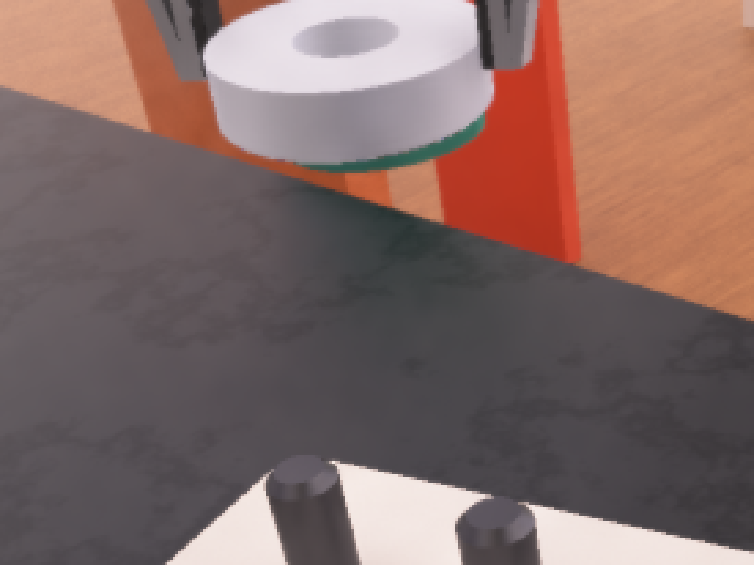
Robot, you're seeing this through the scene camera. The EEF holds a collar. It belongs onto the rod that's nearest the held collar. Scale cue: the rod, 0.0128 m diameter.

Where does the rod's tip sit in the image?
(493, 512)

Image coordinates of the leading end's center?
(356, 104)

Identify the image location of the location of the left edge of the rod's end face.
(465, 517)

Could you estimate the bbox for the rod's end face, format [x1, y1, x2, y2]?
[466, 496, 520, 529]

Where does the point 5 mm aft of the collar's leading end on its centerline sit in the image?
(350, 65)

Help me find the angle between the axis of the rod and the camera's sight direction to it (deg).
55.3°

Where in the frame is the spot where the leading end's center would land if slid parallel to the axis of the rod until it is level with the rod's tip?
(435, 510)

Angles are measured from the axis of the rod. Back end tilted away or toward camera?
toward

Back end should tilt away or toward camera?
away

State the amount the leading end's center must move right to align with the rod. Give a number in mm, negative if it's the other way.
+8.9

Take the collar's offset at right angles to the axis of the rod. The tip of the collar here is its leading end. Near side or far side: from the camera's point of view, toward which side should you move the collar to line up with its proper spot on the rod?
Near side

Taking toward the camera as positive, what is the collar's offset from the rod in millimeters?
-3.5 mm

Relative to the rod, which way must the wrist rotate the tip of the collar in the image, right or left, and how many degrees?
Right, 1.8 degrees

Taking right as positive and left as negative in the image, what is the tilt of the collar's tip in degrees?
-1.8°

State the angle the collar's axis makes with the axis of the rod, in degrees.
3.8°
